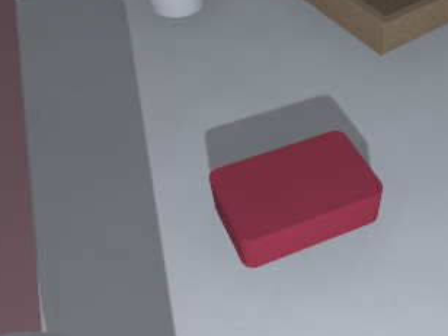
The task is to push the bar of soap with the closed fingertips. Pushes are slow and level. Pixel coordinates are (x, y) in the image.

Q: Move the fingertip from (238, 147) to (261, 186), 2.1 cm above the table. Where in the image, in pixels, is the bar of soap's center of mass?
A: (295, 196)

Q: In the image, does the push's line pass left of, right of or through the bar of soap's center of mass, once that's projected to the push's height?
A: Left of it

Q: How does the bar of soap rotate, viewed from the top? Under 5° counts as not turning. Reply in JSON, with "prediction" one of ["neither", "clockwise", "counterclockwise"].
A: {"prediction": "counterclockwise"}
